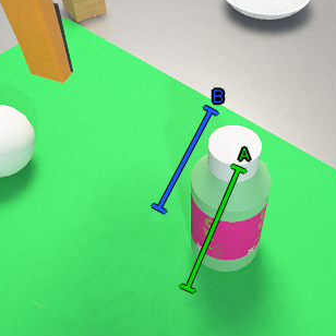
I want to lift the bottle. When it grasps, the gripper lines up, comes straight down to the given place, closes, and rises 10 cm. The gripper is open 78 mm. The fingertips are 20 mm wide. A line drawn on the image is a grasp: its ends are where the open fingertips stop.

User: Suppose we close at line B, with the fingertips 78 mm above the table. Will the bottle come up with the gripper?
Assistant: No.
